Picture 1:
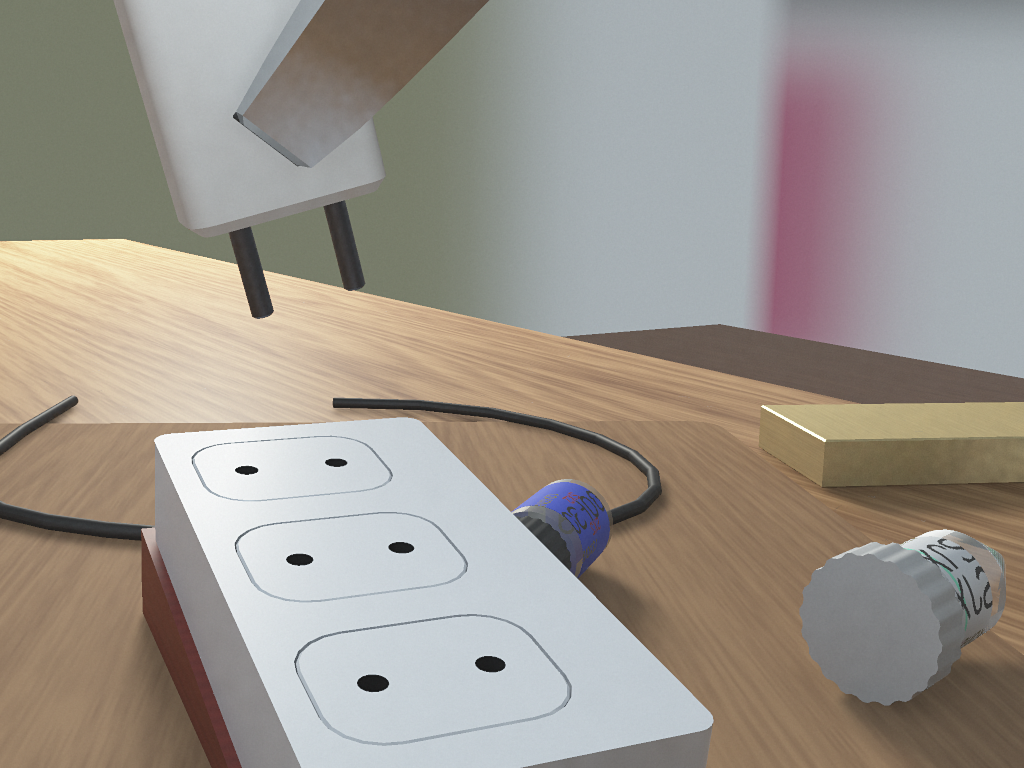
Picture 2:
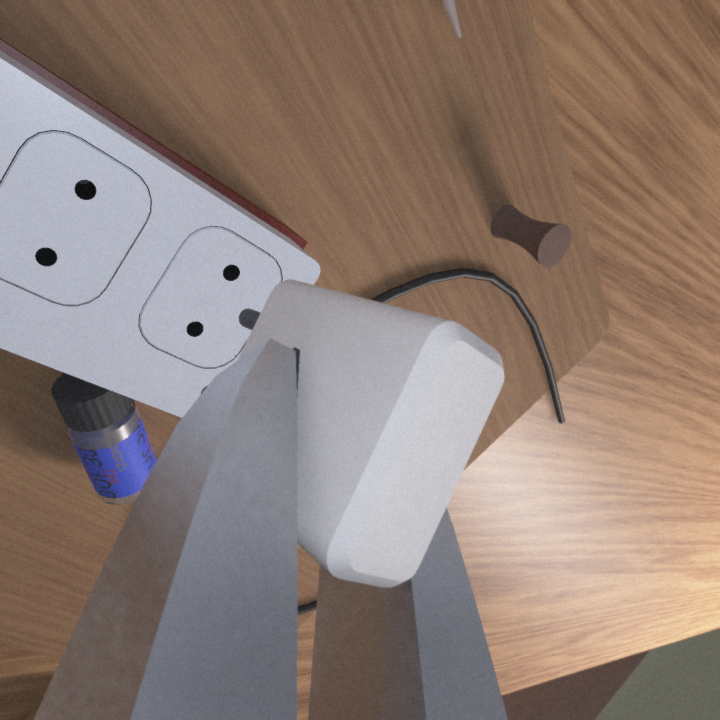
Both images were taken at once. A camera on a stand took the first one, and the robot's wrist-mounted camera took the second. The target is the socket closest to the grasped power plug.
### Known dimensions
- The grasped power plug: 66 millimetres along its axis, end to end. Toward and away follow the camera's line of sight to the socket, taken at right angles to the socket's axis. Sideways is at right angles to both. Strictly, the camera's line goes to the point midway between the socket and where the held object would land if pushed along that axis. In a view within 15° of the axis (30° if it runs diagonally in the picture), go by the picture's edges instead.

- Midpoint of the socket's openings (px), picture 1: [292, 466]
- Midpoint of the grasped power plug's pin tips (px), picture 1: [310, 301]
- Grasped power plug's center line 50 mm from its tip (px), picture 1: [242, 43]
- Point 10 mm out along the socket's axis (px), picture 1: [293, 421]
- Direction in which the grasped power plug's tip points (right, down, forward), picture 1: [0.19, 0.92, 0.35]
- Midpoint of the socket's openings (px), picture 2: [213, 301]
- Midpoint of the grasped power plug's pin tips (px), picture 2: [227, 355]
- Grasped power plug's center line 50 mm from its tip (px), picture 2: [361, 426]
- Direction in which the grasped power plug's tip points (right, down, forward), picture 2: [-0.59, -0.23, 0.77]
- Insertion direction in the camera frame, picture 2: [-0.40, -0.43, 0.81]
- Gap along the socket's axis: 36.8 mm
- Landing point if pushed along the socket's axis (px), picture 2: [196, 297]
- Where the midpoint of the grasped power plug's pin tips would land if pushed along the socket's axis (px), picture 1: [303, 474]
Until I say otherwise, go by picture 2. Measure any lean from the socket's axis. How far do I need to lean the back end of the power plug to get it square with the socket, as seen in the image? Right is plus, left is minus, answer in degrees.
-15°
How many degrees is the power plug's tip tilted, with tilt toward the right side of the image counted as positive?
-15°
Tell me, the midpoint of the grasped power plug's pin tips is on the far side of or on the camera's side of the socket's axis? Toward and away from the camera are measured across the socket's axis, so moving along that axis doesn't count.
Camera's side
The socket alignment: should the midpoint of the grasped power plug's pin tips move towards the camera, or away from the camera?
Away
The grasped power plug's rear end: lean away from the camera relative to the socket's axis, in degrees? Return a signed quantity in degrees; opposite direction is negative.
-4
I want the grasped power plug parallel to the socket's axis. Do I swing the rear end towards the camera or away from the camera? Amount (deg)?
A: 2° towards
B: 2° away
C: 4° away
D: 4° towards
C
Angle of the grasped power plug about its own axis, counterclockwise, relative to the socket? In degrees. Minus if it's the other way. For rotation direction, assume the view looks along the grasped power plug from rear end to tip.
0
